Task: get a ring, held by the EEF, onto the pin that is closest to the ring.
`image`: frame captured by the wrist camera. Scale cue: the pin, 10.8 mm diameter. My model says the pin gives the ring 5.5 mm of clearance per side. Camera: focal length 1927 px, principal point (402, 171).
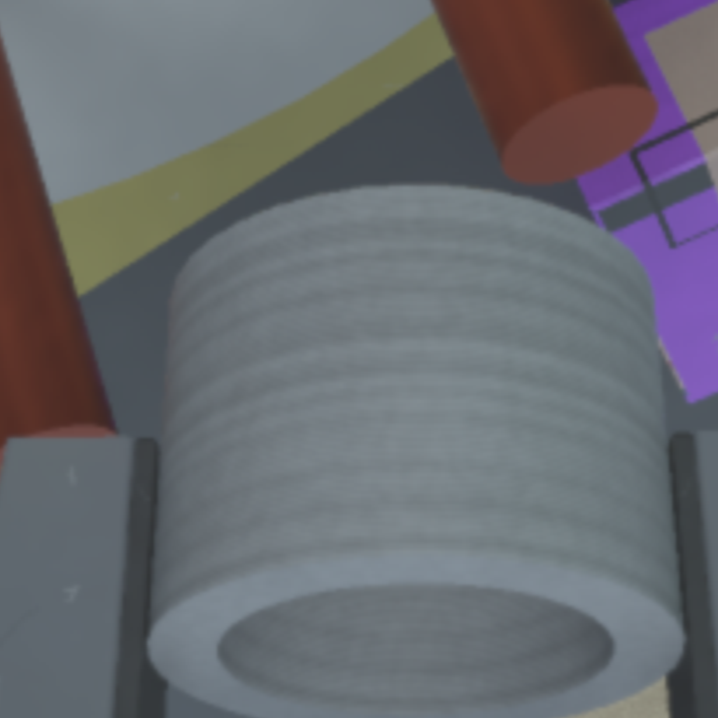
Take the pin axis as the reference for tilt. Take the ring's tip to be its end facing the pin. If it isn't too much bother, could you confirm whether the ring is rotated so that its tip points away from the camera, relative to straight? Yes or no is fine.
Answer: Yes

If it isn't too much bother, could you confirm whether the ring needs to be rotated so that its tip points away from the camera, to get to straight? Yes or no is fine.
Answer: No

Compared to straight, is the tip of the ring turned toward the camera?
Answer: No

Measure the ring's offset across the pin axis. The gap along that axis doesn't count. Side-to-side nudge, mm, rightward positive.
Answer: 14 mm

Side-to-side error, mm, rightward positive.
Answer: -14 mm

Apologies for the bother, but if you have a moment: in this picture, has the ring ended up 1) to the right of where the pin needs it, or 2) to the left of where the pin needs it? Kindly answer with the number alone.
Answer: 2

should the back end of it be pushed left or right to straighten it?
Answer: right

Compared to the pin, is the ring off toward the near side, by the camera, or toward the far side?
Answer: Toward the near side, 3 mm.

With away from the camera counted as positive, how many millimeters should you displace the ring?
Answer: 3 mm
